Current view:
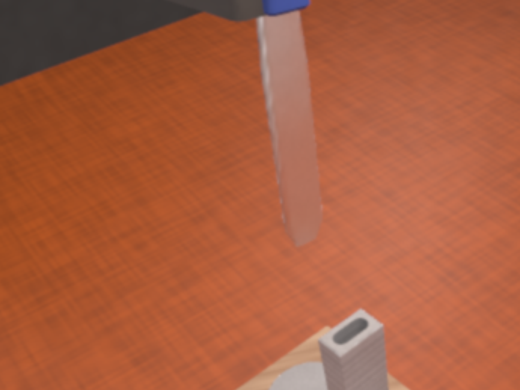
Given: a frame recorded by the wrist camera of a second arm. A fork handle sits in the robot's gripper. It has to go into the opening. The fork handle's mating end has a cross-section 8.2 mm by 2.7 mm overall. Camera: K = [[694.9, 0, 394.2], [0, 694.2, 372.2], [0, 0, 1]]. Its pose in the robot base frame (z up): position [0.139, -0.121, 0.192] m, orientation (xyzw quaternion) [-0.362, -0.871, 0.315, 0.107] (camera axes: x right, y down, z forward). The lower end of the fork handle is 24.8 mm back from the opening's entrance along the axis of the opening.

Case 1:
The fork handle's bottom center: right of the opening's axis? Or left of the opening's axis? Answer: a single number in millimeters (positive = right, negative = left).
-6.3
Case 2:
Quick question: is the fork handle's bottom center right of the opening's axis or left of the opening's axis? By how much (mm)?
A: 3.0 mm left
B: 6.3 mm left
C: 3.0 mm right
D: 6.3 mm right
B
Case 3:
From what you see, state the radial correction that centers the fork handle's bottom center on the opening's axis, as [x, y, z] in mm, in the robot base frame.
[-3.3, 6.2, 0.0]
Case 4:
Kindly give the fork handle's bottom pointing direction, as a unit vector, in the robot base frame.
[0.03, -0.03, -1.00]
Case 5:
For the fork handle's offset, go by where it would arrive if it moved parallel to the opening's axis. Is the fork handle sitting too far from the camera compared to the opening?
Yes
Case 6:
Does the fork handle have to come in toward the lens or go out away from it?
in
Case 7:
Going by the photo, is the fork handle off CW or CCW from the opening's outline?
It's off 6° CW.
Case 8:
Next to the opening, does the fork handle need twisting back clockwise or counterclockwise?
counterclockwise
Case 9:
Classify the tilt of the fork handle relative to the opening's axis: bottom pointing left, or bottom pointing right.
left
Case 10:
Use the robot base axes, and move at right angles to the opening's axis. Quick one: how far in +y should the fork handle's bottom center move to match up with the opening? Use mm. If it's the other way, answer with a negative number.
+6.2
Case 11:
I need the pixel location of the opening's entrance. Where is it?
[350, 331]
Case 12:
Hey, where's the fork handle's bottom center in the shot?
[305, 240]
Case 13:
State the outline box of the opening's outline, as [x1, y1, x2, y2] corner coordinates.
[332, 317, 368, 344]
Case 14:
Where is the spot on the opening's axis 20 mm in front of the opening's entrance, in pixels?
[341, 264]
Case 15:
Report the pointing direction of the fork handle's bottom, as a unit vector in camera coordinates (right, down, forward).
[0.00, 0.63, 0.78]
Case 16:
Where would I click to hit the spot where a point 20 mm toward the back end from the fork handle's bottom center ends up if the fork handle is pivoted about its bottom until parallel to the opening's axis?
[289, 152]
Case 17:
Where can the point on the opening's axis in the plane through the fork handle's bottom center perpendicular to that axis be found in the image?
[339, 246]
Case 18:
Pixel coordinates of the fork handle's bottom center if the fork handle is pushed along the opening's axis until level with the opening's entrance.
[321, 325]
